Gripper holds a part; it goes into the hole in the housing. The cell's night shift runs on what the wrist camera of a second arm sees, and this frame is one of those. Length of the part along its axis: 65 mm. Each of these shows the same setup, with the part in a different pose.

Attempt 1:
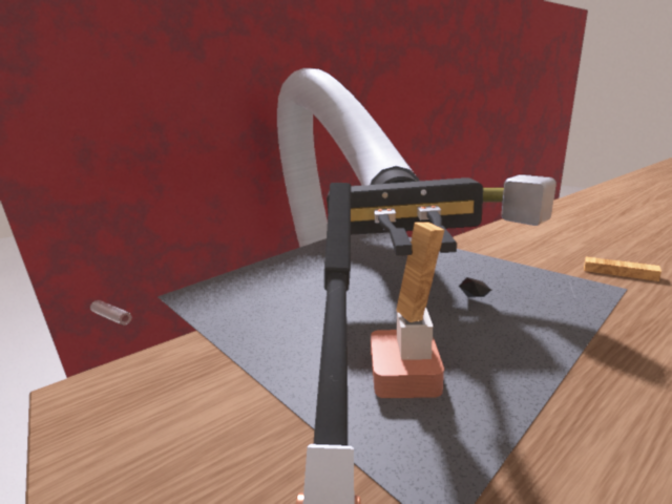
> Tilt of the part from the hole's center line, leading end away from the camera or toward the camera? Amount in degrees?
Toward, 2°

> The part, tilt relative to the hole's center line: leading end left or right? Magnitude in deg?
Left, 10°

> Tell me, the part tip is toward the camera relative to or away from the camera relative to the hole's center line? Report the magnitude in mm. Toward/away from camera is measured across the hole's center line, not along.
Toward, 1.5 mm
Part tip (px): [409, 315]
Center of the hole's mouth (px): [414, 316]
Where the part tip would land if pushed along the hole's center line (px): [409, 317]
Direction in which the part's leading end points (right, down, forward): [-0.13, 0.93, 0.35]

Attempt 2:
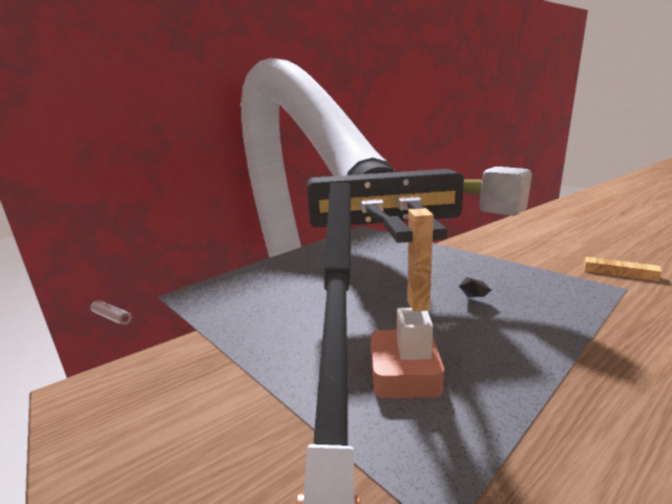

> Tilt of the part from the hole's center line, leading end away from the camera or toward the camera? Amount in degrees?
0°

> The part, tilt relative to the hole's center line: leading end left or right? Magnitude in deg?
0°

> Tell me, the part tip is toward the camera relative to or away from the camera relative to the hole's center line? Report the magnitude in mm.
Toward, 3.7 mm
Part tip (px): [418, 305]
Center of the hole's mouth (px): [414, 316]
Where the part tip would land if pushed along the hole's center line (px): [418, 319]
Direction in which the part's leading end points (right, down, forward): [0.06, 0.93, 0.35]

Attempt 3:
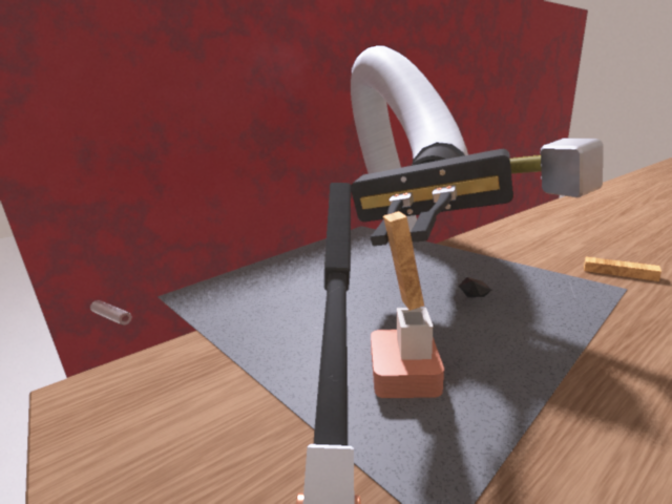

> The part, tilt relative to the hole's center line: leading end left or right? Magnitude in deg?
Right, 11°

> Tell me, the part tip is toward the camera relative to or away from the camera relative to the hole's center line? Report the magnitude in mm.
Away, 5.5 mm
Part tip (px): [413, 303]
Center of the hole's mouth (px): [414, 316]
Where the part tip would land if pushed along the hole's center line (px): [412, 312]
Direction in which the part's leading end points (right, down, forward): [0.25, 0.91, 0.33]

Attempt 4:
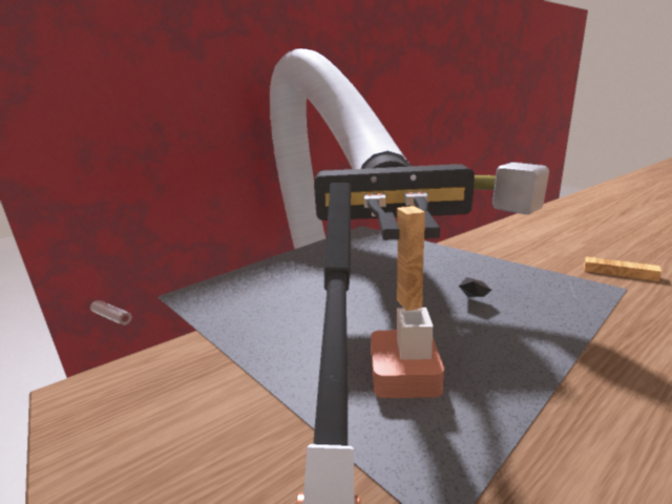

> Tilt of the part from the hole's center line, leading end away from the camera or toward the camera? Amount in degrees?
0°

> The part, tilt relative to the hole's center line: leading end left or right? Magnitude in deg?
0°

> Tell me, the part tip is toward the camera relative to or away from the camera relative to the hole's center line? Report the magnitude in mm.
Toward, 5.9 mm
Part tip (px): [409, 304]
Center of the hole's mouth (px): [414, 316]
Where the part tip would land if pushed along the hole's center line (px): [409, 321]
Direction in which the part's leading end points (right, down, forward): [0.06, 0.93, 0.35]

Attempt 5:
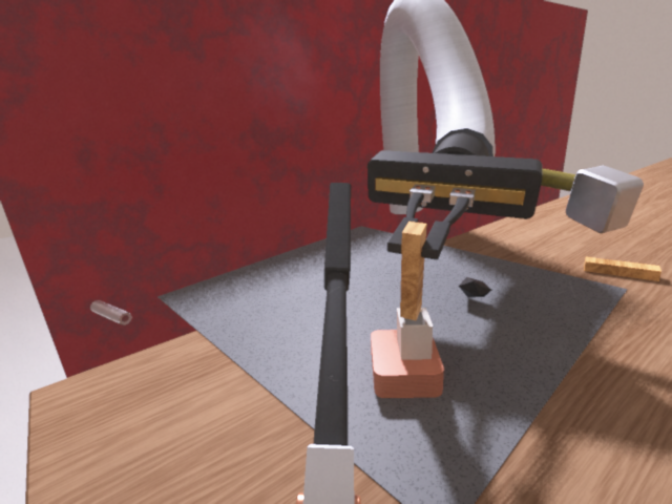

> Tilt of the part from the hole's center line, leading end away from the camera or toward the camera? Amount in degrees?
Away, 10°

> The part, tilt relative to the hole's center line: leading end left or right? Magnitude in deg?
Left, 1°

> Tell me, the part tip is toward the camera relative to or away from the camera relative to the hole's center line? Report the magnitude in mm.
Toward, 0.8 mm
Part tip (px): [410, 312]
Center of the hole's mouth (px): [414, 316]
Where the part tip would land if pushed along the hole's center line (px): [410, 317]
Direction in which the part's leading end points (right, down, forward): [0.07, 0.86, 0.50]
